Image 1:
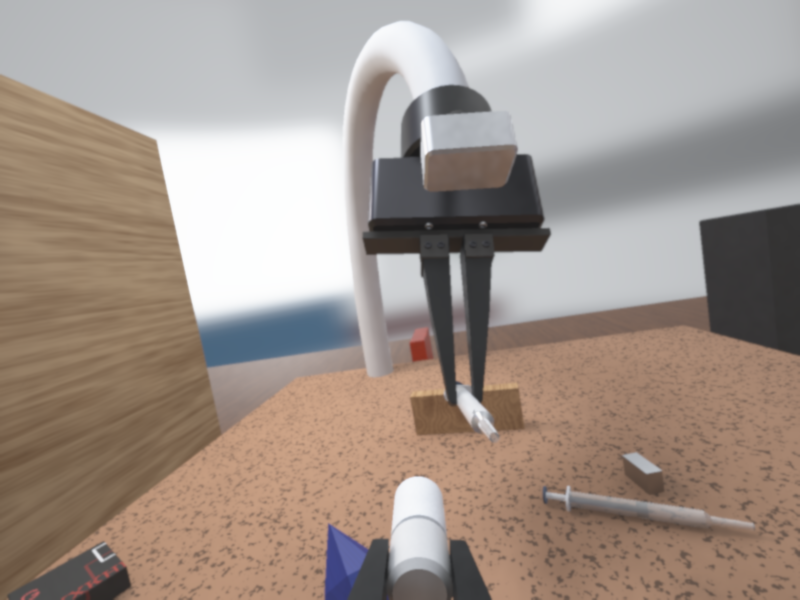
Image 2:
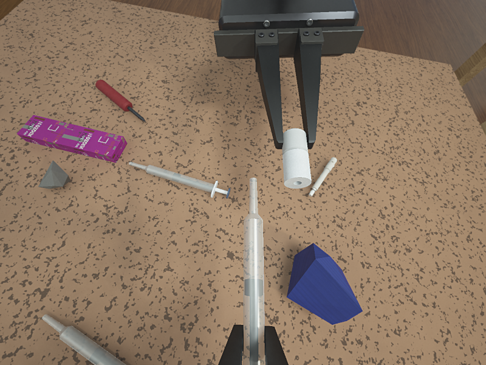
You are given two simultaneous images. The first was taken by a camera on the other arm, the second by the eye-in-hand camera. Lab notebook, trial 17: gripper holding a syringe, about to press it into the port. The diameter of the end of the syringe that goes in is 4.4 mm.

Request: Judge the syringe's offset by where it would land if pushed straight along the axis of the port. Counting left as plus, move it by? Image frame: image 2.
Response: -24 mm

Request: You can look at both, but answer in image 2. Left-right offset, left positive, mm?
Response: 24 mm

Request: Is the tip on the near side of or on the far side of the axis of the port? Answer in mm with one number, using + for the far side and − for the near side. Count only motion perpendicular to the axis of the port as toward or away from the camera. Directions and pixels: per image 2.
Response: -21

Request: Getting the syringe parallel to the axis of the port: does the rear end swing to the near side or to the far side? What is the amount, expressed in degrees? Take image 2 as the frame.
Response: 9° to the near side

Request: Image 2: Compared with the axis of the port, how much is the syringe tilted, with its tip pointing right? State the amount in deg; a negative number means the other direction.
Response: 0
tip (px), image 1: [494, 437]
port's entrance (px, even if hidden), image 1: [418, 499]
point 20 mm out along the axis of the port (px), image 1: [418, 468]
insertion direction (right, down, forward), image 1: [-0.05, 0.06, -1.00]
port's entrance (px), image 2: [297, 183]
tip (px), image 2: [253, 178]
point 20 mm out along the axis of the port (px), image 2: [300, 215]
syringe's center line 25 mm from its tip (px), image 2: [253, 228]
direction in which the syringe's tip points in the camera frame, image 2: [0.01, -0.96, 0.28]
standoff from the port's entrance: 7 mm
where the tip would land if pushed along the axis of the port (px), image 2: [253, 167]
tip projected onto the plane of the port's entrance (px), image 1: [498, 446]
